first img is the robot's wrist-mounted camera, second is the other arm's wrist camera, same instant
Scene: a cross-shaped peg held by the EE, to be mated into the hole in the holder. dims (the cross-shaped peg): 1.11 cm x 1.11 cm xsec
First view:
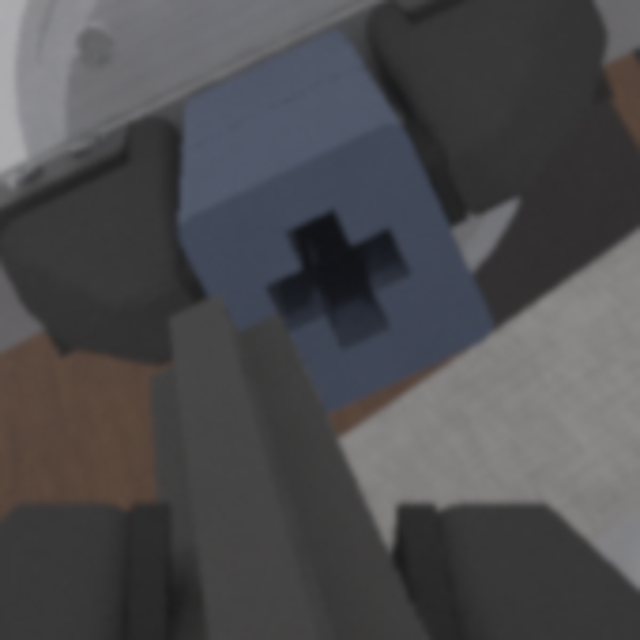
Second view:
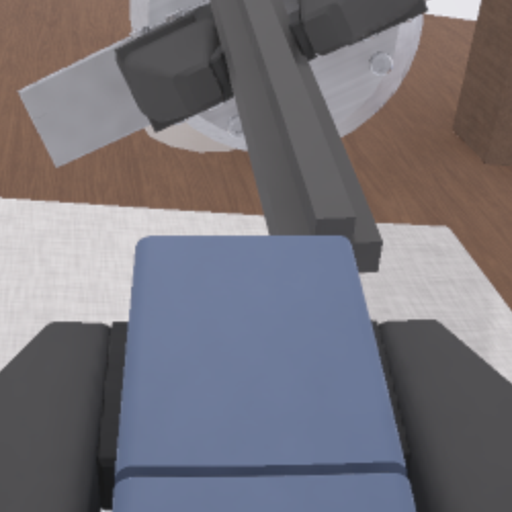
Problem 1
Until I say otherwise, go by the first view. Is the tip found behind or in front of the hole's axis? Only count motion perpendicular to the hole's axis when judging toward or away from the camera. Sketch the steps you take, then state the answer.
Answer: The first view: tip at (226, 369), hole at (338, 280)
The second view: tip at (331, 259), hole at (241, 322)
Let g be the gap along the axis, d the offset away from the first view's camera, and s the offset to the right in the first view
s ≈ -9.8 mm
In the first view it looks 4.2 mm out along the axis: 0.28 g + 0.95 d + 0.12 s = 4.2
In the second view it looks 6.0 mm out along the axis: 0.62 g - 0.77 d - 0.17 s = 6.0
Solving: g = 10.3 mm, d = 2.6 mm
Final answer: behind
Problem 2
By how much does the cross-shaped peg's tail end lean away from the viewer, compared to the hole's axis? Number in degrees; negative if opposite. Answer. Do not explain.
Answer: -5
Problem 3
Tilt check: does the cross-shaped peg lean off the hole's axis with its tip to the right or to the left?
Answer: left
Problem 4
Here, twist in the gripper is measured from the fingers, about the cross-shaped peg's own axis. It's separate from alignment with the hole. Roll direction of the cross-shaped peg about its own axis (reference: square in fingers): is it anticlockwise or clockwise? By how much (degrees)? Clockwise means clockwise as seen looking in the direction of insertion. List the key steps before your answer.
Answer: Across its tip, its midline runs from (161, 401) to (291, 336)
Square in the fingers, that would run from (154, 369) to (298, 368)
So it's rolled about 27° anticlockwise
Final answer: anticlockwise, 27°
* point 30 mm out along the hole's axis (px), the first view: (372, 404)
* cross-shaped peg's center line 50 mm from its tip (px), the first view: (283, 598)
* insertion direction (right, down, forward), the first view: [0.04, -0.26, 0.96]
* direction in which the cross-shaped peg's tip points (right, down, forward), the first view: [0.00, -0.16, 0.99]
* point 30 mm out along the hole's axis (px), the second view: (230, 173)
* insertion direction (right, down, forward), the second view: [0.00, 0.48, -0.88]
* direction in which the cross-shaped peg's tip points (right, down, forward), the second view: [0.08, 0.54, -0.84]
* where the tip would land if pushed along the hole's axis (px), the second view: (343, 318)
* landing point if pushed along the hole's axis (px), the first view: (224, 329)
